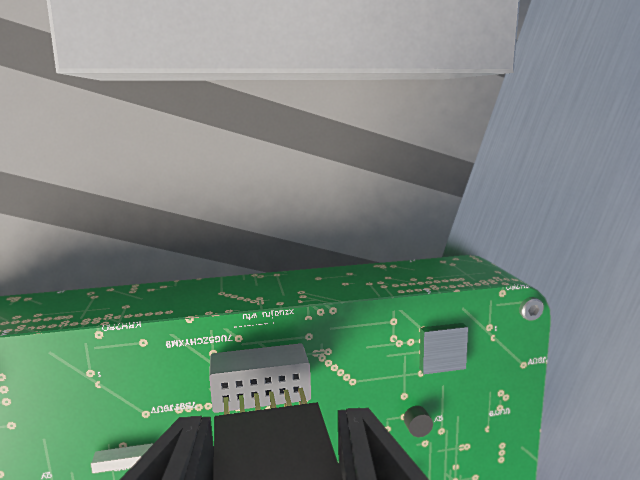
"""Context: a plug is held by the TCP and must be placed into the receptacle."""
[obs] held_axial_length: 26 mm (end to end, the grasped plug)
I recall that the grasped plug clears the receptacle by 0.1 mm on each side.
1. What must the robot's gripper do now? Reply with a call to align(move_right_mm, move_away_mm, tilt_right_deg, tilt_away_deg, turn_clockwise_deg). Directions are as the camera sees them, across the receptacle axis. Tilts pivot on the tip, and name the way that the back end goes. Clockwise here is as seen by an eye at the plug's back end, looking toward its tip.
align(-0.1, 0.0, 0, 0, 0)

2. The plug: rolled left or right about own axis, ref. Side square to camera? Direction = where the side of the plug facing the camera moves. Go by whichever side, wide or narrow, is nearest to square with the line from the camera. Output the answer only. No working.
Right
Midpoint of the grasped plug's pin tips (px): (264,401)
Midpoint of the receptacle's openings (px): (261,387)
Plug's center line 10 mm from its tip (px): (269,436)
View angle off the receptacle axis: 30.7 deg
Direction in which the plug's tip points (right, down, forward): [-0.19, -0.25, 0.95]
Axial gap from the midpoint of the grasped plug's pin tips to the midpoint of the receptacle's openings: 4.5 mm
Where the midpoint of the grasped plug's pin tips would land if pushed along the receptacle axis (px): (262,387)
